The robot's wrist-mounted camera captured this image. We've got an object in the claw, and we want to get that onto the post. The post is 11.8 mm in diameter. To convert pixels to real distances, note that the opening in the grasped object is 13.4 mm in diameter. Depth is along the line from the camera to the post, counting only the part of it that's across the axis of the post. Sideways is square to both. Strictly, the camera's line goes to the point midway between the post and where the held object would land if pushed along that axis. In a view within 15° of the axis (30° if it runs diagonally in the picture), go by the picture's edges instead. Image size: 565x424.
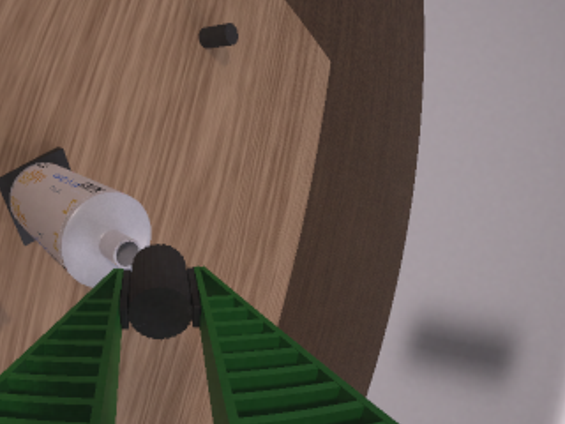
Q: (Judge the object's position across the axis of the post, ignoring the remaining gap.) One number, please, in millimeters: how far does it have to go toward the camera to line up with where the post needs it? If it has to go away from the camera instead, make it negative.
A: -1.2 mm
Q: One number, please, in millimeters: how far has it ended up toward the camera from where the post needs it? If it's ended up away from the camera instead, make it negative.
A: +1.2 mm
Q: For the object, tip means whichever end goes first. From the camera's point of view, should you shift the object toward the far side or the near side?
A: The far side
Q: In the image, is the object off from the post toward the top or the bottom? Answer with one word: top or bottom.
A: top
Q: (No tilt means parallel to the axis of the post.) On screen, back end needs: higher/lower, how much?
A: Higher, 24°
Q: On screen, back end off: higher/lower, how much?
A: Lower, 24°
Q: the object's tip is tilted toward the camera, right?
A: no
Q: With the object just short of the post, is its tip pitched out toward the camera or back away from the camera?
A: Back away from the camera
